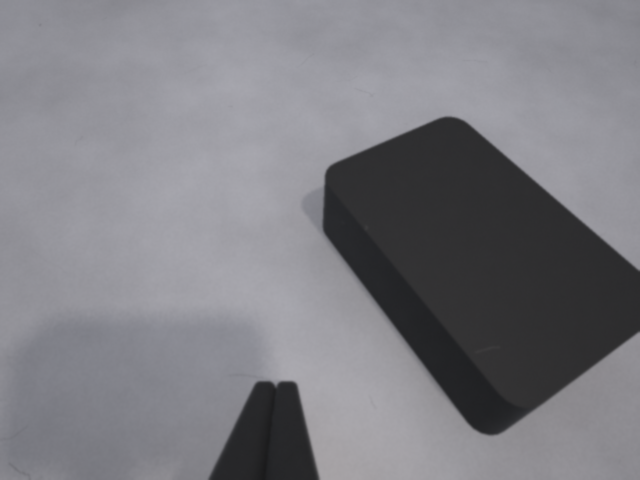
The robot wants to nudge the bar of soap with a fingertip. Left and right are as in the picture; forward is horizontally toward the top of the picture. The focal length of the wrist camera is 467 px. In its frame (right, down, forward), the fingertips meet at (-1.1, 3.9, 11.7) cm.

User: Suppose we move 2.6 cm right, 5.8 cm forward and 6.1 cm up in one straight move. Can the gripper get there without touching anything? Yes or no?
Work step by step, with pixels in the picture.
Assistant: Path of the gripper's tip: (276, 393) to (396, 40)
Height above the table: 1.0 cm to 7.0 cm
Nothing is in the way.
Answer: Yes
